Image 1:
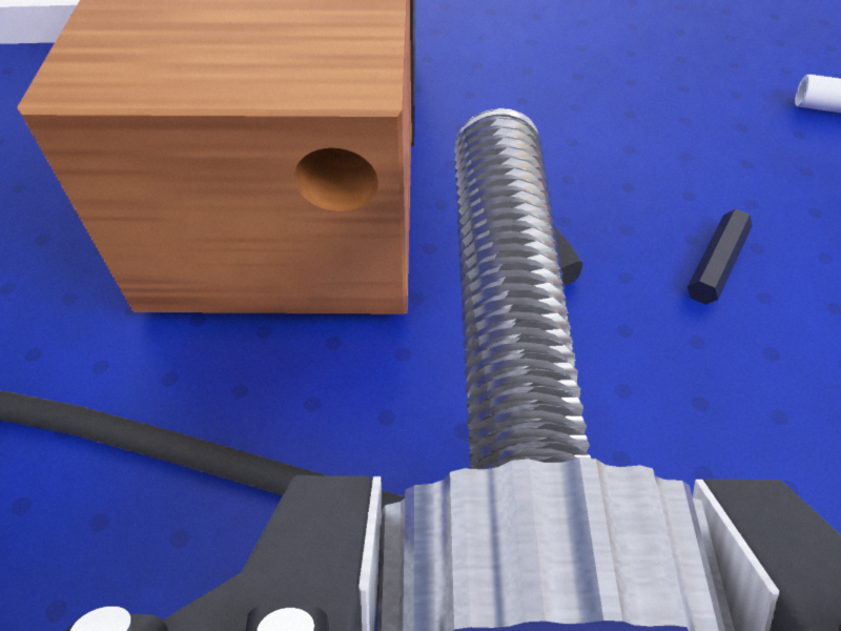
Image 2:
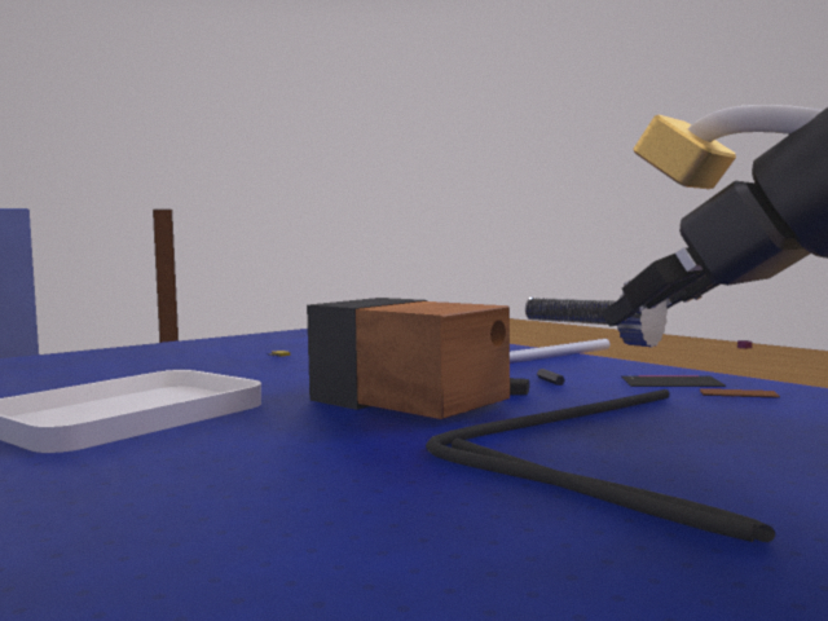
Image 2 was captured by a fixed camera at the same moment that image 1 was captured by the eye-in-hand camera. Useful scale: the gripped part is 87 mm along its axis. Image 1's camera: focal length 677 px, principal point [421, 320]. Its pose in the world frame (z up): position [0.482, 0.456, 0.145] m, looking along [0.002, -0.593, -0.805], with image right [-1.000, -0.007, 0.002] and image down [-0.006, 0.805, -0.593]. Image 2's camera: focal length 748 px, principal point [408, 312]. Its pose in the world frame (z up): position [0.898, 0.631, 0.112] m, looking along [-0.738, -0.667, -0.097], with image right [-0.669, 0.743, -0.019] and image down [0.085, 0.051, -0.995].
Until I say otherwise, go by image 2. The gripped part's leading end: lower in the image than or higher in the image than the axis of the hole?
Higher
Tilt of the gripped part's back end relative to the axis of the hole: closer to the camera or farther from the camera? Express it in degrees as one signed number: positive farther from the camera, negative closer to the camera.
0
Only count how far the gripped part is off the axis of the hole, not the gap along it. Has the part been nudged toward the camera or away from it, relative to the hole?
Away from it
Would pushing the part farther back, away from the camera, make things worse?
Yes
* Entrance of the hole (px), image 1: [336, 181]
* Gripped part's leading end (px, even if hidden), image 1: [497, 142]
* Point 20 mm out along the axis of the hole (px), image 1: [327, 254]
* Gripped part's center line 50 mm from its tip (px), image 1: [520, 374]
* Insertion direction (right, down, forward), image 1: [0.01, -0.81, 0.59]
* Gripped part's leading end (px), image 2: [530, 308]
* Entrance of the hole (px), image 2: [498, 333]
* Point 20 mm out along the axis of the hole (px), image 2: [524, 335]
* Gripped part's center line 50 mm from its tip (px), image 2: [598, 312]
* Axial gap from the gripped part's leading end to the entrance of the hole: 4.6 mm
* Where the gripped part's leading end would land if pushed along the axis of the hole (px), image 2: [524, 308]
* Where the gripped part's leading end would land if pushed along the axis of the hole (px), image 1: [495, 126]
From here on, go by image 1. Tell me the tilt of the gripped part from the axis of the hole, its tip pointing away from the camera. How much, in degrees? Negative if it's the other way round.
0
